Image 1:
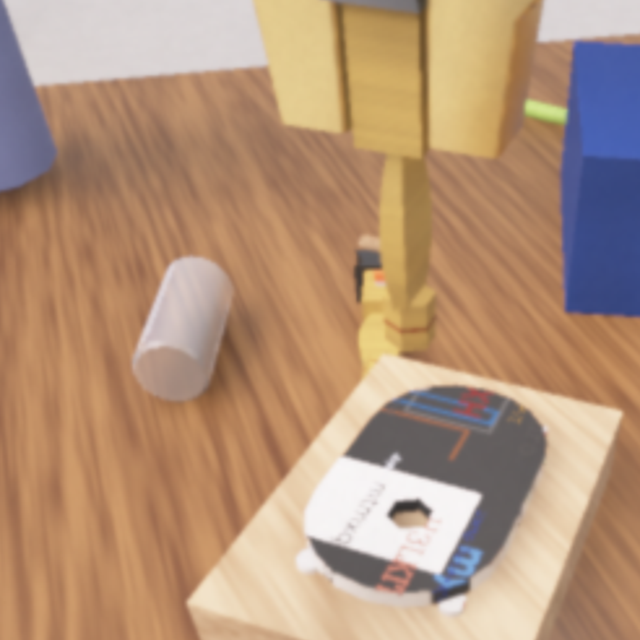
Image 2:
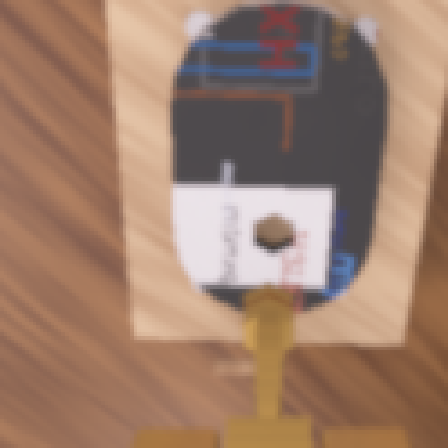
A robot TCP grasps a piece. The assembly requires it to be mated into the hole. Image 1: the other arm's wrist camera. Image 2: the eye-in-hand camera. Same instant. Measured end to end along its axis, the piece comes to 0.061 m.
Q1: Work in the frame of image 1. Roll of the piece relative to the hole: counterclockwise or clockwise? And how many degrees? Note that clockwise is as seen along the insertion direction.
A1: Counterclockwise, 2.1 degrees
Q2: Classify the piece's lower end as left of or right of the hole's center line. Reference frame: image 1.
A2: Right
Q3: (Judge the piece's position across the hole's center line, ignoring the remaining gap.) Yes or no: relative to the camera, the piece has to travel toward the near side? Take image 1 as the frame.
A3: Yes
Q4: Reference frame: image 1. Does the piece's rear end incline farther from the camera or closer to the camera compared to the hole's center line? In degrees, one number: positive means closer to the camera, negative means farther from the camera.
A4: -0.1
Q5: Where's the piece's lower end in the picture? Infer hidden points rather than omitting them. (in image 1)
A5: (411, 338)
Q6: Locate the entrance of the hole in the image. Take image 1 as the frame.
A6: (409, 513)
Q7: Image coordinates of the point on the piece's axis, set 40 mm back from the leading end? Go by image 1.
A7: (400, 81)
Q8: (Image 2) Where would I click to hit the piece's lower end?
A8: (268, 303)
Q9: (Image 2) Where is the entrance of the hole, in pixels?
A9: (273, 234)
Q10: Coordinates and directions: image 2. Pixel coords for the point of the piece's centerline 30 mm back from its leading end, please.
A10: (268, 437)
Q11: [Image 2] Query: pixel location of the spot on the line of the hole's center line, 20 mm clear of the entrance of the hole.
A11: (274, 287)
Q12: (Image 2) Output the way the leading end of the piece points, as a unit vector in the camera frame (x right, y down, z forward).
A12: [0.00, -0.57, 0.82]
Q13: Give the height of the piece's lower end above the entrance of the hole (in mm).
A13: 35 mm
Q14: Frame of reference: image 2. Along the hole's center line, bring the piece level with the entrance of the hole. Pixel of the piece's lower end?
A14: (268, 203)
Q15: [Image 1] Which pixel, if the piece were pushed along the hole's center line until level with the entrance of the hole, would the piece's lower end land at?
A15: (416, 489)
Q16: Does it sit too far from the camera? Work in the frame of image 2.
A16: No.
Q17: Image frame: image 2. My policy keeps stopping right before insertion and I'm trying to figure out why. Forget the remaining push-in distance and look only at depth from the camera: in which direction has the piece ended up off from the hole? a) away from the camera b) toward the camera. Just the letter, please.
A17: b
